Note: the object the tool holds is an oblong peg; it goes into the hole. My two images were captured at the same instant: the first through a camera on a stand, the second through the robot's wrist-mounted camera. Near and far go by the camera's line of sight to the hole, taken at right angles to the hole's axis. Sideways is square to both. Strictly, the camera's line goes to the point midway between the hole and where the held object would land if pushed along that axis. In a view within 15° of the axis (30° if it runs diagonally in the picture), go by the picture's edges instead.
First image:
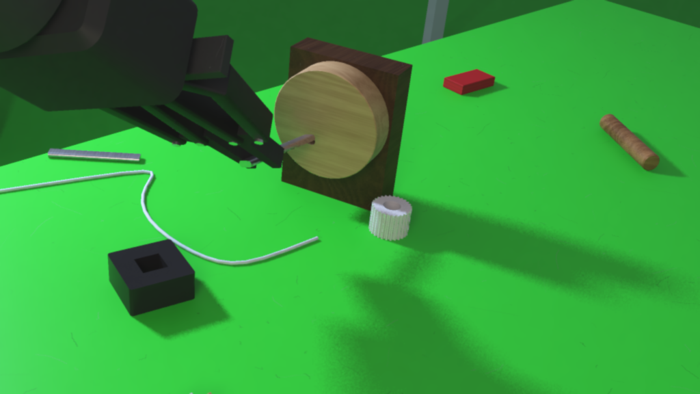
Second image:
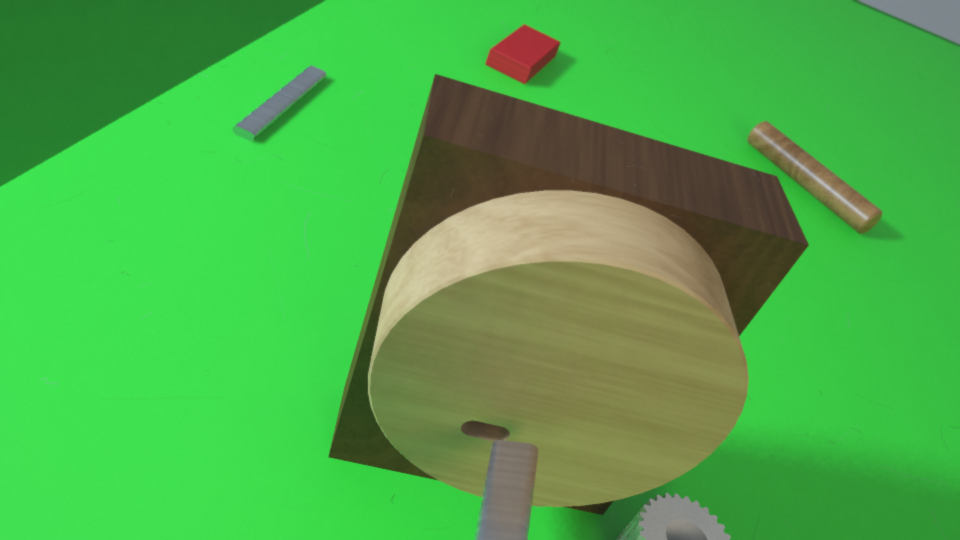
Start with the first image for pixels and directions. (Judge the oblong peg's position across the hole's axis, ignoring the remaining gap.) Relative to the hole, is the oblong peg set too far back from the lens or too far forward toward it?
Too far forward toward the lens, 7 mm.

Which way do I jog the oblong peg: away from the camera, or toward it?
away

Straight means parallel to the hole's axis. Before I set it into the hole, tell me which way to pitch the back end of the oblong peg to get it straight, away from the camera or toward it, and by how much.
Toward the camera by 2°

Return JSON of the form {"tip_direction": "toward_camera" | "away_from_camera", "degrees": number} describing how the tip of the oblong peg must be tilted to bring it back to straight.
{"tip_direction": "away_from_camera", "degrees": 2}

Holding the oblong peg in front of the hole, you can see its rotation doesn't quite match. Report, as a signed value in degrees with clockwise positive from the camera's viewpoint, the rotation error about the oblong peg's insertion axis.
-18 degrees

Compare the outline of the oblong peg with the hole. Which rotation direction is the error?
Counterclockwise

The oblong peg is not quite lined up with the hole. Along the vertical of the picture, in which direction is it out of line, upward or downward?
Upward

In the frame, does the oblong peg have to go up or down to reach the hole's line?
It has to go down in the frame.

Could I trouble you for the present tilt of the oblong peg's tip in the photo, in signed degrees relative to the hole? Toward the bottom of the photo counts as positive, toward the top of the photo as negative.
+9°
